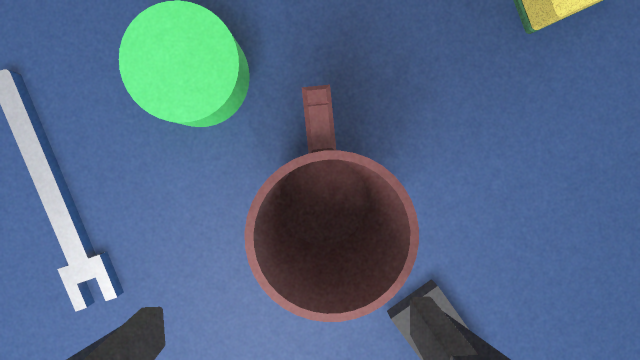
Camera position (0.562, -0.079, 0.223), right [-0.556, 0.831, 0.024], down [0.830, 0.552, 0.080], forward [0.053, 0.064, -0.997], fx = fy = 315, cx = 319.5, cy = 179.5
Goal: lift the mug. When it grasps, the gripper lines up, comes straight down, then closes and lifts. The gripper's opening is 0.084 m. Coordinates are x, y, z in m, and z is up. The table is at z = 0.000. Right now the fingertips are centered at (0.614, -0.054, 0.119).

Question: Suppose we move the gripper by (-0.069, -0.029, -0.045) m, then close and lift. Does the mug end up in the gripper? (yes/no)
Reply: yes
